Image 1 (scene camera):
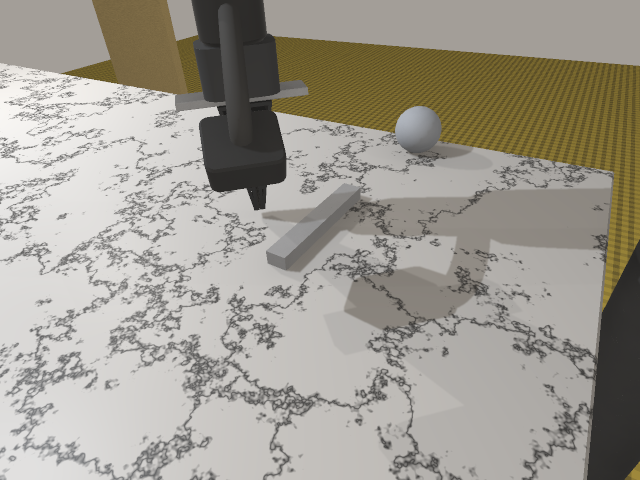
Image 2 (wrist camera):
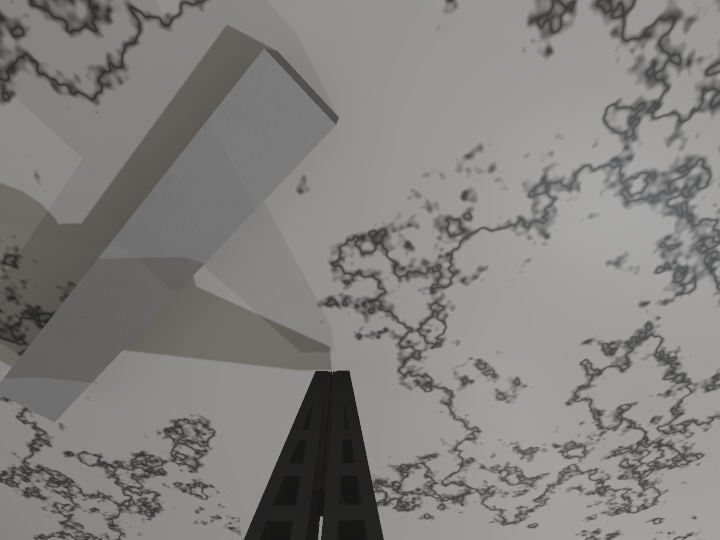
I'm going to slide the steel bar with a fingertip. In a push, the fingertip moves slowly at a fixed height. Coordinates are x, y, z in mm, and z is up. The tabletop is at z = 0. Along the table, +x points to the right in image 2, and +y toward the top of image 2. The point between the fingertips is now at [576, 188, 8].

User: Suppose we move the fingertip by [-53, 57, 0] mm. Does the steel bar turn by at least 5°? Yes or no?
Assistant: Yes

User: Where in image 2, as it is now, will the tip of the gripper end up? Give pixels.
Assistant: [89, 195]

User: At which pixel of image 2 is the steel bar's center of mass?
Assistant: [145, 270]

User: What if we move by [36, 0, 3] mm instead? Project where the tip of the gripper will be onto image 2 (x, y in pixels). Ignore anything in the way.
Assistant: [457, 390]

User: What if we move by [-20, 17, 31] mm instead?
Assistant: [221, 431]
